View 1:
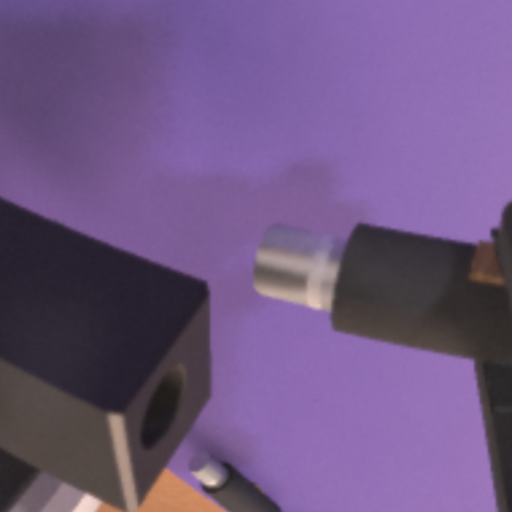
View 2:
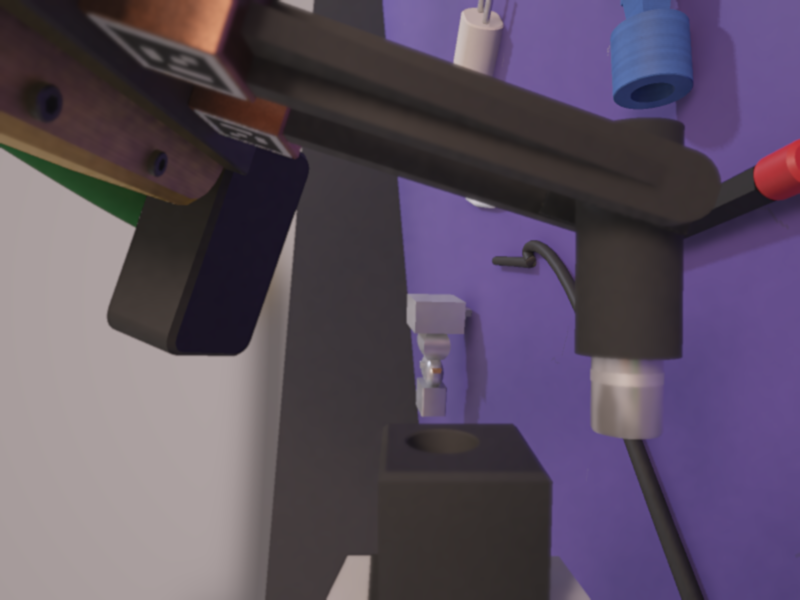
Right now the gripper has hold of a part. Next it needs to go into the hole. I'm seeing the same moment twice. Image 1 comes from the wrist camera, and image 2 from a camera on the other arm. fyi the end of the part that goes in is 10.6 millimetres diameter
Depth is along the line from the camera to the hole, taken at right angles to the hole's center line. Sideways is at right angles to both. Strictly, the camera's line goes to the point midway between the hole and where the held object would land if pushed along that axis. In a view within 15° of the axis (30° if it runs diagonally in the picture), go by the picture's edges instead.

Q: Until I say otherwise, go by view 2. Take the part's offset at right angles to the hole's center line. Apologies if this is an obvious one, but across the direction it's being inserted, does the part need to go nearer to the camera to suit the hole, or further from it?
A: nearer

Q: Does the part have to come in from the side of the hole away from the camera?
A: Yes

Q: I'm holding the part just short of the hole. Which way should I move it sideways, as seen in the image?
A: Left.

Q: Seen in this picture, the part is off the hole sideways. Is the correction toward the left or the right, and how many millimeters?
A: Toward the left, 27.7 mm

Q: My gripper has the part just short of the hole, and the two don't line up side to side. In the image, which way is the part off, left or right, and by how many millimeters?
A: Right, 27.7 mm

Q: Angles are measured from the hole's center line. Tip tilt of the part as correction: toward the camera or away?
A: As correction, the tip should be tilted 4° away from the camera.

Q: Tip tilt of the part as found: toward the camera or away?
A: As found, the tip is tilted 4° toward the camera.
